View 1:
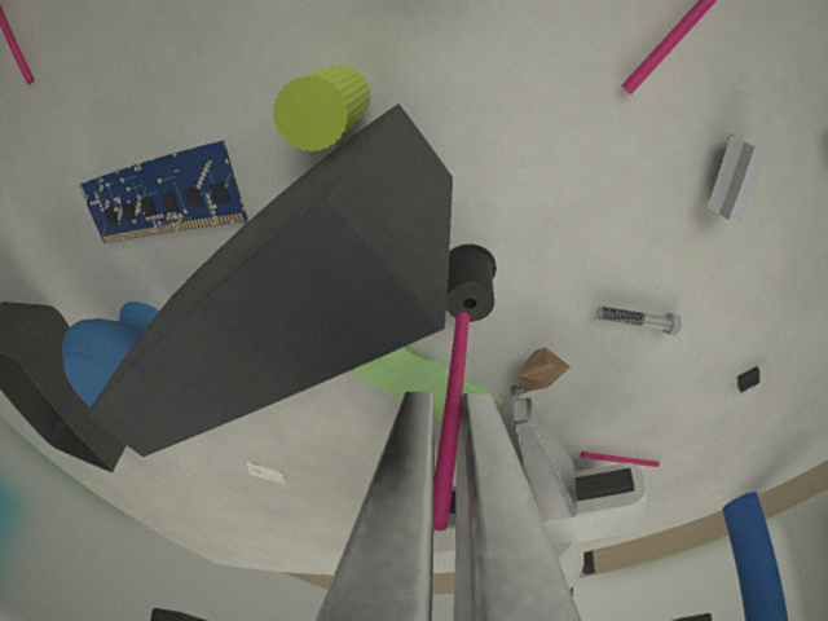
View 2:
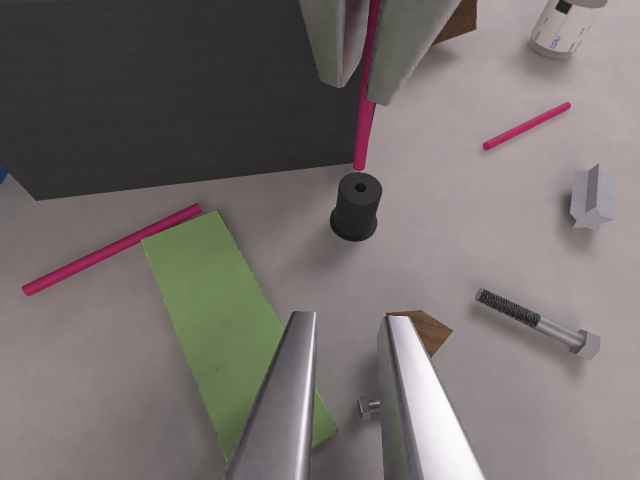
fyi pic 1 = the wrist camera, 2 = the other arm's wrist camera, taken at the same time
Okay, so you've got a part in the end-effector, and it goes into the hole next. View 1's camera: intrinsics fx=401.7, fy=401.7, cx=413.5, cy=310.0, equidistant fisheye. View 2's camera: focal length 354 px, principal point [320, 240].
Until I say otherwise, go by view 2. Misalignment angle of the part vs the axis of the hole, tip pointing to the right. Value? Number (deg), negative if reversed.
3

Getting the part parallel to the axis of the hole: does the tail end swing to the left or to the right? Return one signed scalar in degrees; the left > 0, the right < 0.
-3

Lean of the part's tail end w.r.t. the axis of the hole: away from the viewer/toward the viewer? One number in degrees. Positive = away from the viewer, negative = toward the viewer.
1

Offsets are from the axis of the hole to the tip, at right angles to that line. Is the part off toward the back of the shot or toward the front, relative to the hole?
Toward the back

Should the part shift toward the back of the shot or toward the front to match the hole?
Toward the front

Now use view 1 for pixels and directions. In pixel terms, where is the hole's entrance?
[469, 303]

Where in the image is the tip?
[462, 317]

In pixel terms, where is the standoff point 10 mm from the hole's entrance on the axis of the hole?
[470, 322]

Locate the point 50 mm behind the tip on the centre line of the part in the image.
[447, 448]

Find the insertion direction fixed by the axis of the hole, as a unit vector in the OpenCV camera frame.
[0.10, -0.63, 0.77]

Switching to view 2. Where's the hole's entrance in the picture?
[360, 187]

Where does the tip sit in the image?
[359, 167]

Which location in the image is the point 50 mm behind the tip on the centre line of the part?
[375, 28]

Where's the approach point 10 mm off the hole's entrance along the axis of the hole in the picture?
[364, 169]

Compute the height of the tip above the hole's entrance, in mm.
9.3 mm

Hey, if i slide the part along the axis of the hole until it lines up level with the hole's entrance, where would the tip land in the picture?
[355, 183]

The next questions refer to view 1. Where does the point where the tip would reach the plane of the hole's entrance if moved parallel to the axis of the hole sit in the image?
[462, 300]
